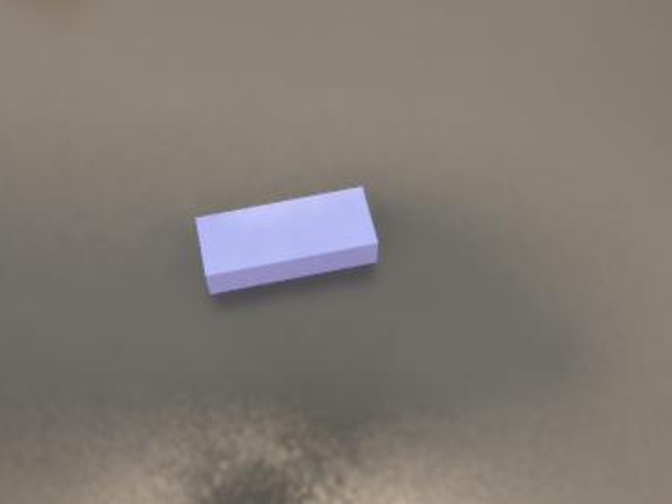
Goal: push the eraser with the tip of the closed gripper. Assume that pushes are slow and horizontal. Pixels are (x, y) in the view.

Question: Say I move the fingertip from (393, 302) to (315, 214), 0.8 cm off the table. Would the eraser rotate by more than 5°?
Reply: Yes.
